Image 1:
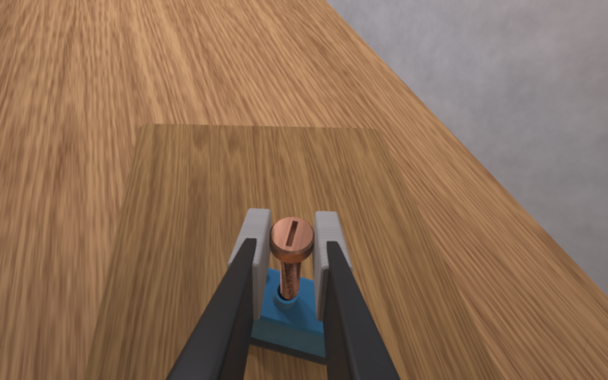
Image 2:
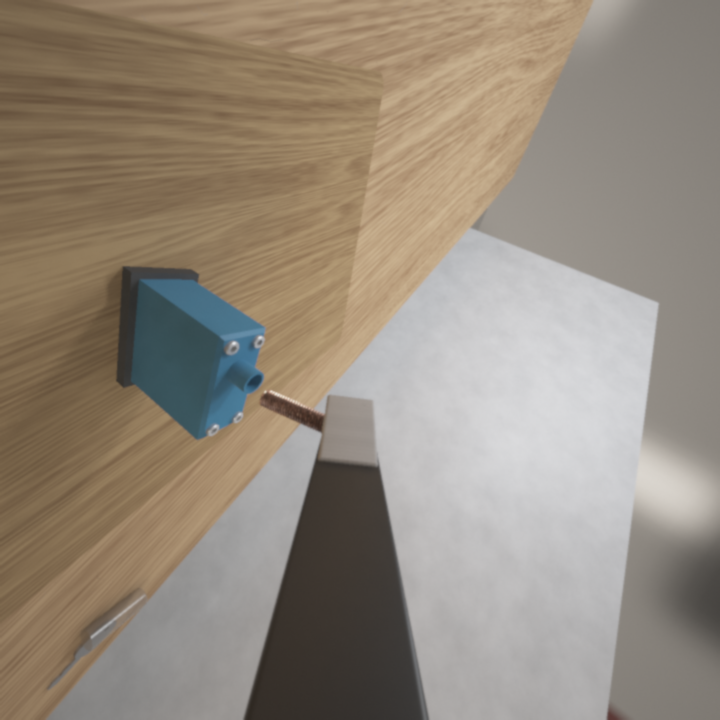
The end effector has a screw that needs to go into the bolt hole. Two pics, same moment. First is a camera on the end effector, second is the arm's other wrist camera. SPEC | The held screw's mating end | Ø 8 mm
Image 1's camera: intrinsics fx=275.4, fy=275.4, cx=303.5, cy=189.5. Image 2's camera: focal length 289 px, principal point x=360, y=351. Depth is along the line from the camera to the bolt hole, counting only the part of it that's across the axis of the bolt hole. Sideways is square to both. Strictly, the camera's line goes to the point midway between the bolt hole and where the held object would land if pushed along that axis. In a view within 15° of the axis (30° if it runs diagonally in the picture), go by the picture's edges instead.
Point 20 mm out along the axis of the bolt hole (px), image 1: x=293, y=276
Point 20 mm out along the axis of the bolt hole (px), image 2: x=287, y=407
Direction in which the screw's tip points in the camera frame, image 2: [-0.91, -0.33, 0.26]
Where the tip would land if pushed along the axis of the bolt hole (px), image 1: x=286, y=297
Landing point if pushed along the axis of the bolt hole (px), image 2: x=249, y=385
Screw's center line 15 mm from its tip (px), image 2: x=294, y=410
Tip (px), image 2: x=264, y=397
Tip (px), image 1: x=289, y=290
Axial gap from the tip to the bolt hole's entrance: 9.6 mm
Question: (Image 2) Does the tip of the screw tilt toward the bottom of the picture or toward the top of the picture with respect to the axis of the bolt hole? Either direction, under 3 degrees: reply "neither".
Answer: Down
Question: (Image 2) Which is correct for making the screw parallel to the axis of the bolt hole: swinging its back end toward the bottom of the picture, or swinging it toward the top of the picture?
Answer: Down
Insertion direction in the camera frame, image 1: [-0.19, 0.58, 0.79]
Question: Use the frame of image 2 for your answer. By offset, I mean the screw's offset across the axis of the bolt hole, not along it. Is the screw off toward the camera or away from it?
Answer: toward
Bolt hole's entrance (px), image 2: x=254, y=383
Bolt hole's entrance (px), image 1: x=287, y=290
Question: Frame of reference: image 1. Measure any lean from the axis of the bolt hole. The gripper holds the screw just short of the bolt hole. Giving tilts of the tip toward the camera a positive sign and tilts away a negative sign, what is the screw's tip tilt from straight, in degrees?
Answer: +4°
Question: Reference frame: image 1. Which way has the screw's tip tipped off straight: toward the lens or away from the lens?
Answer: Toward the lens, by 4°.
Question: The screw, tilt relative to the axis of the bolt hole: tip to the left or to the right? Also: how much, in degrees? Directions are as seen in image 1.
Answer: 10 degrees right
